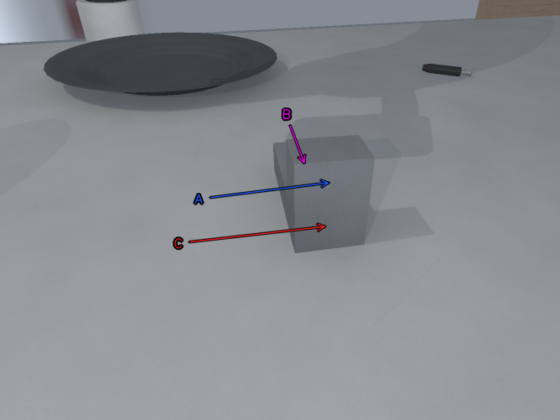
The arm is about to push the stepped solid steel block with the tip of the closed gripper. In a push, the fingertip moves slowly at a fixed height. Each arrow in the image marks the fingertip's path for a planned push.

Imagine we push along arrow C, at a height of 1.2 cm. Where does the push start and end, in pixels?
From (189, 241) to (324, 226)

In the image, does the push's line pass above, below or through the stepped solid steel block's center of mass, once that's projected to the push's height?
Below it

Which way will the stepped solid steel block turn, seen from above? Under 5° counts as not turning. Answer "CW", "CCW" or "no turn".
CCW
